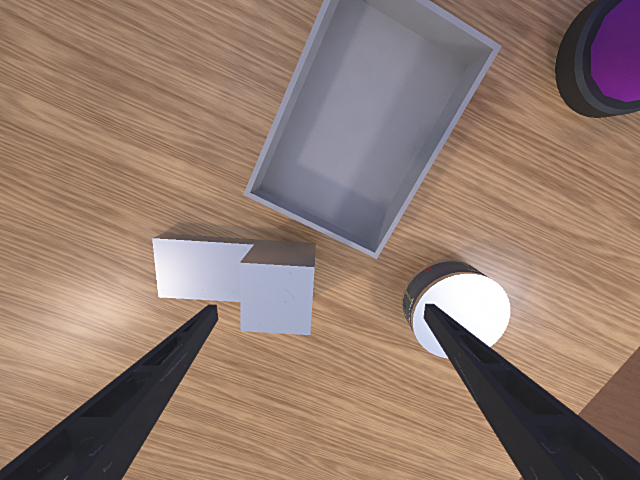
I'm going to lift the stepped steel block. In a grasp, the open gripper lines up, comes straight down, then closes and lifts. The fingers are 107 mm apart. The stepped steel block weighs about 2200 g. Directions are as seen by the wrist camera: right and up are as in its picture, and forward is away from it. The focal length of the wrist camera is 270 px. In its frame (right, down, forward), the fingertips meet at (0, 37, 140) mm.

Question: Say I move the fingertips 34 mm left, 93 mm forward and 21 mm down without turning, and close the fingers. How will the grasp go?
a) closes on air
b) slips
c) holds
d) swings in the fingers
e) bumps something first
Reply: d
